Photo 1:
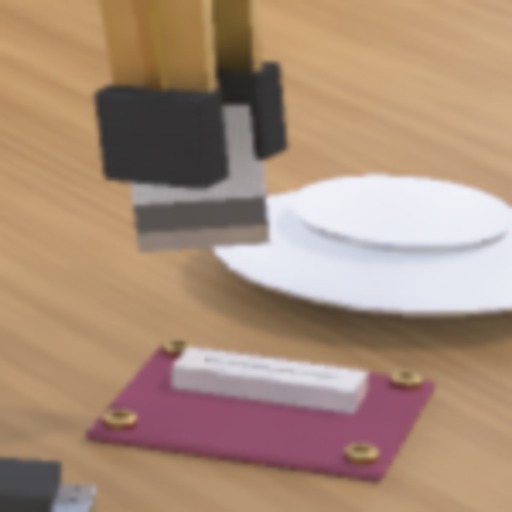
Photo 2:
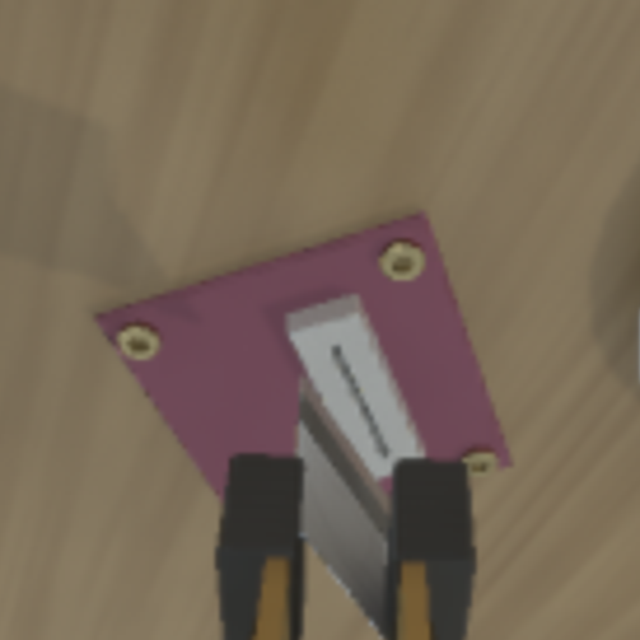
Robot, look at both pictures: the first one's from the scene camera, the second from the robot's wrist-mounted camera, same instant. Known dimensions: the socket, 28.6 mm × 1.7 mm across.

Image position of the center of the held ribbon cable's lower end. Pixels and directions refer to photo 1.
(204, 248)

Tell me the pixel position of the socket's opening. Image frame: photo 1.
(270, 368)

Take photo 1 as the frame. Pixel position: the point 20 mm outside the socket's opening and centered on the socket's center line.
(275, 274)

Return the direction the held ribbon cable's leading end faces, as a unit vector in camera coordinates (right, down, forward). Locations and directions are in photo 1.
[0.09, 0.88, 0.47]

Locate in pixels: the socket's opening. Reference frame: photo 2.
(361, 405)

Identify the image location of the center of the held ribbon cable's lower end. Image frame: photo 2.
(349, 443)

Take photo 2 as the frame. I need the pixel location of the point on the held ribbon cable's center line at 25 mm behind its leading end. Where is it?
(345, 566)

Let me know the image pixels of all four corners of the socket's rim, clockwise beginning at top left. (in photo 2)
(328, 348), (338, 345), (391, 456), (382, 459)

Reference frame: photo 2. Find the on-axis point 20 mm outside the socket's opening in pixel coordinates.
(367, 496)

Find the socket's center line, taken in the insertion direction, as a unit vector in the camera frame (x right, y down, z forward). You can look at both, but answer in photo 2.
[-0.03, -0.79, 0.61]

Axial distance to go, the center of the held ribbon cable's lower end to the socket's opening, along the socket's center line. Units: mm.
23 mm

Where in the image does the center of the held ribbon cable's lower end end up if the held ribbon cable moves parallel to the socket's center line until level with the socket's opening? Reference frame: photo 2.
(343, 337)

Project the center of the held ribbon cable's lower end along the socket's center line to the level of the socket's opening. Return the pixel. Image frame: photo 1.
(199, 354)

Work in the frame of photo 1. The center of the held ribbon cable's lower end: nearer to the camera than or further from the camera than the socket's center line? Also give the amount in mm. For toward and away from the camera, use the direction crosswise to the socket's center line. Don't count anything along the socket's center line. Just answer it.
further, 6 mm

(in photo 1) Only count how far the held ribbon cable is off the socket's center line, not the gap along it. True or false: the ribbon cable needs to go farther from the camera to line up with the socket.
False

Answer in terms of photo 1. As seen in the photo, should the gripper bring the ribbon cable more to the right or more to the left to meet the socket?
It should bring it more to the right.

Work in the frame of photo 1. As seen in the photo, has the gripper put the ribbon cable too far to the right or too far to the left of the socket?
It has put it too far to the left.

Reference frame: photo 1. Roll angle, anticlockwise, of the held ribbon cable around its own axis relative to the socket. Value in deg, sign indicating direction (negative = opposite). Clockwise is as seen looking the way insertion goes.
9

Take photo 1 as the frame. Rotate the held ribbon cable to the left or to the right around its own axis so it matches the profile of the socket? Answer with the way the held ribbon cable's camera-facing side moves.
left

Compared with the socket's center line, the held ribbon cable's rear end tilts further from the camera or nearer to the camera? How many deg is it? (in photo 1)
further, 1 degree

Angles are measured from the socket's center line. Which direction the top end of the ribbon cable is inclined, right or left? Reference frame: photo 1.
It is inclined to the left.

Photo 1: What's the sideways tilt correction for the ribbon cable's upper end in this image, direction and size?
Right, 8°

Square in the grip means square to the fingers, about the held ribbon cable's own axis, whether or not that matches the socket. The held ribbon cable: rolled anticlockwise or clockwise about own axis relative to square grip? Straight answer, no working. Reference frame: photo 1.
anticlockwise
